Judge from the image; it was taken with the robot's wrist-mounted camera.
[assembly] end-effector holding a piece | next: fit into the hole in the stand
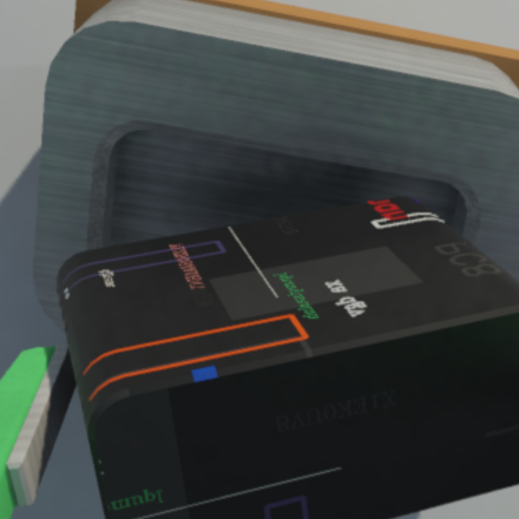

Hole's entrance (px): (285, 238)
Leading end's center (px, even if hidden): (257, 299)
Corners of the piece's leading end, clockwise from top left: (54, 258), (422, 194), (429, 334), (86, 408)
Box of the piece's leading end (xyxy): [54, 194, 429, 408]
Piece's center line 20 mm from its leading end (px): (293, 354)
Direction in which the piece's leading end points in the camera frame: [-0.36, -0.39, 0.85]
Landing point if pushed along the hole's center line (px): (261, 263)
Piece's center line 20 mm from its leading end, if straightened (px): (252, 361)
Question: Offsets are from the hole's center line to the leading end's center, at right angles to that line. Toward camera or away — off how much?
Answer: 4.7 mm away from the camera.
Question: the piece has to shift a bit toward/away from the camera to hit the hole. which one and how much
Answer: toward, 4.7 mm
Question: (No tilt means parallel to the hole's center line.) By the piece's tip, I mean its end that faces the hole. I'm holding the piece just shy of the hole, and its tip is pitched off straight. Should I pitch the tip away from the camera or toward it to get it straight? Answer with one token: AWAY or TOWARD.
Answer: TOWARD
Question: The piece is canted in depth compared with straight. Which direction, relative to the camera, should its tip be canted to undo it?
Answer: Toward the camera
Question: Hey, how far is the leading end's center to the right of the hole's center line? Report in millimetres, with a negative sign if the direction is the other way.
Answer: -3.5
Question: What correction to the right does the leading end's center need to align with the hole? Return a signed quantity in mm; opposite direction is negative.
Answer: +3.5
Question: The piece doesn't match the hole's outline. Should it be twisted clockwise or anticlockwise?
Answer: clockwise
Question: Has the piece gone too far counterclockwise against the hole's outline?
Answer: Yes
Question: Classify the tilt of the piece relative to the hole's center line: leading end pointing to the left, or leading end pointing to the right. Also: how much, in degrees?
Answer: 16° left
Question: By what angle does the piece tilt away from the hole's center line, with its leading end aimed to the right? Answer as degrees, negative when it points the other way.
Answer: -16
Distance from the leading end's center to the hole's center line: 5.9 mm
